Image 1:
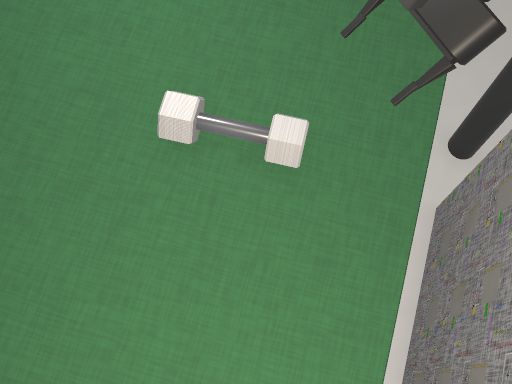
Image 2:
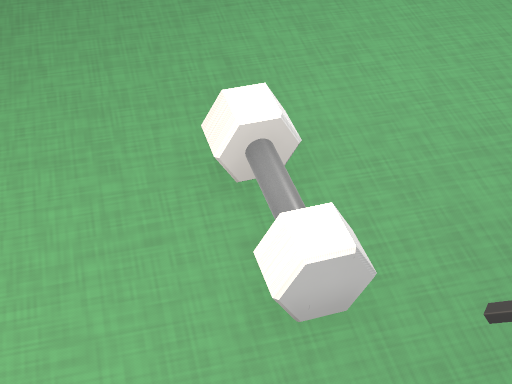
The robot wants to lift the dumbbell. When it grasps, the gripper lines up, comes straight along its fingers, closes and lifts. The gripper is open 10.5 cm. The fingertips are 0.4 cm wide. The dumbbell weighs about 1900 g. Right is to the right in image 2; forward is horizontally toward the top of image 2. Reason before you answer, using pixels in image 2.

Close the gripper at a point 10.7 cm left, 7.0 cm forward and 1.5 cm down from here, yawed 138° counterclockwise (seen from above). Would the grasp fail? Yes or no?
Open fingertips: (237, 195) and (390, 162)
Their height above the table: 9.2 cm
Way in: clear.
Between the pads: nothing. They close 4.1 cm short of it.
Answer: Yes
